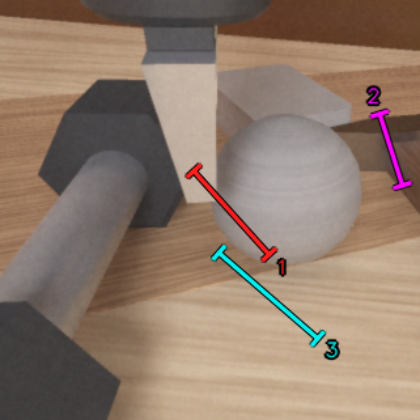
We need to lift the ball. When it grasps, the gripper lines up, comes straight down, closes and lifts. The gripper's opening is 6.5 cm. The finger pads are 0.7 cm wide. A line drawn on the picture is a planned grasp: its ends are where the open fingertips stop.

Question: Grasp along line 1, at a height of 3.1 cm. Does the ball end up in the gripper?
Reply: No
